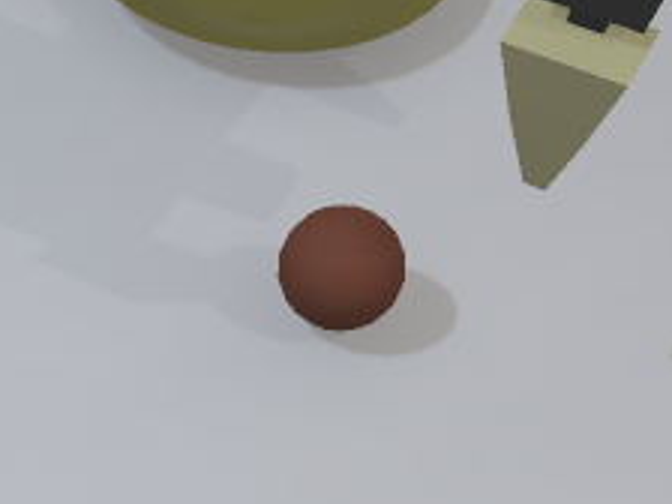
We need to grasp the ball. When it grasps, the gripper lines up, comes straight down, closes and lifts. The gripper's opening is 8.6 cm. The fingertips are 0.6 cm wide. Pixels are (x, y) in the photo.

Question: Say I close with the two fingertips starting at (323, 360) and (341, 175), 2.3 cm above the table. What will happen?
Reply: It's held firmly, and lifts cleanly.
